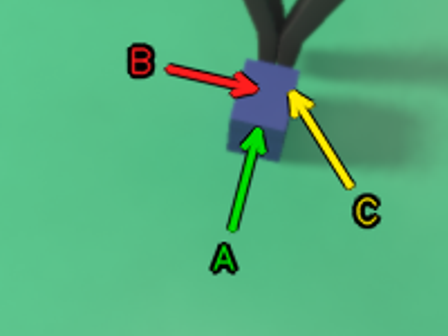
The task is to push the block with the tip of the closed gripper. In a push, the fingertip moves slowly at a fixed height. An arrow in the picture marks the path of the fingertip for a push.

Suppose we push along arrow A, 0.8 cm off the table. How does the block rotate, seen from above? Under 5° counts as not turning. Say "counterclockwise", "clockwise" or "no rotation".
no rotation
